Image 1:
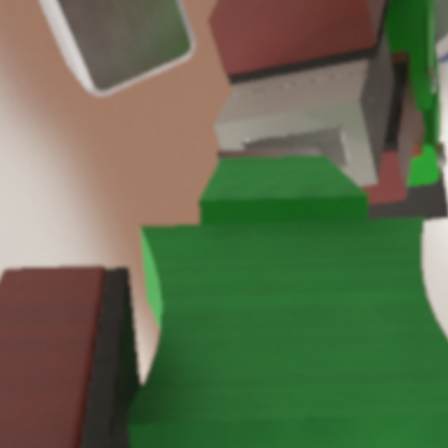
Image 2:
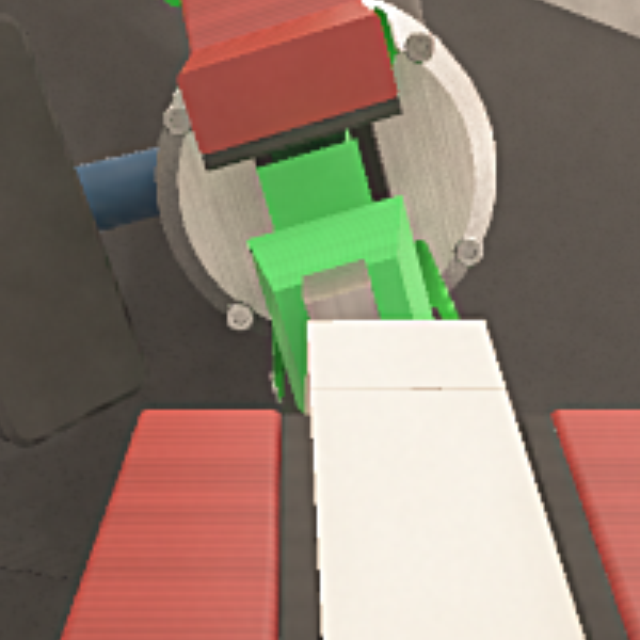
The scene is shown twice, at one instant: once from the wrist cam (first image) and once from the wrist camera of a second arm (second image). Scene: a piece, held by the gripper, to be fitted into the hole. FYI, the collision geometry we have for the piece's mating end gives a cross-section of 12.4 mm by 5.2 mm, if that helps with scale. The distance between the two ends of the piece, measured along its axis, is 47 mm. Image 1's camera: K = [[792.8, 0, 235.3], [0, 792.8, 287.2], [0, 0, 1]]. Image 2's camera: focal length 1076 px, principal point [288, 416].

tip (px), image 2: [358, 367]
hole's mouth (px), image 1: [295, 154]
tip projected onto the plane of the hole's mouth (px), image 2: [363, 410]
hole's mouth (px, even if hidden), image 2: [387, 434]
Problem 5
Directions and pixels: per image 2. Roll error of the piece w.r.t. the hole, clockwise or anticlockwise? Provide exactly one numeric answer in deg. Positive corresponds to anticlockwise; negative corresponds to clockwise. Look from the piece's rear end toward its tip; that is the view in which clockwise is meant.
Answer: -16
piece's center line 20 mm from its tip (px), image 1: [282, 258]
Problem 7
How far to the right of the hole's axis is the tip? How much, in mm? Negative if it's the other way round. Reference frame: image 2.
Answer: -1.5
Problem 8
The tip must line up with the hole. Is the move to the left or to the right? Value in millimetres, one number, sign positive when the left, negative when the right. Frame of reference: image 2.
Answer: -1.5
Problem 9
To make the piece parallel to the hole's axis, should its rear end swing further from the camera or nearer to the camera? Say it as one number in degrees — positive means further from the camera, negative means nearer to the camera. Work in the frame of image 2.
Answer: -16
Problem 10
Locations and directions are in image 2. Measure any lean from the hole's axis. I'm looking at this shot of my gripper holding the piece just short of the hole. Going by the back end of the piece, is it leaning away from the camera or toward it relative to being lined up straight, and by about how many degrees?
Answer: Away from the camera, 16°
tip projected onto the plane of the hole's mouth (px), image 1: [275, 144]
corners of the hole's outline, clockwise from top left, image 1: [243, 142], [339, 127], [348, 166], [254, 179]
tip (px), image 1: [267, 166]
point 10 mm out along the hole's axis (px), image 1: [281, 196]
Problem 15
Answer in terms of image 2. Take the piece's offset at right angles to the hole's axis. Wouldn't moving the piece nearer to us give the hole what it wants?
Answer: No
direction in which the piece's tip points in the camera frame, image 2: [-0.01, 0.33, -0.94]
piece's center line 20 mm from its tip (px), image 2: [347, 305]
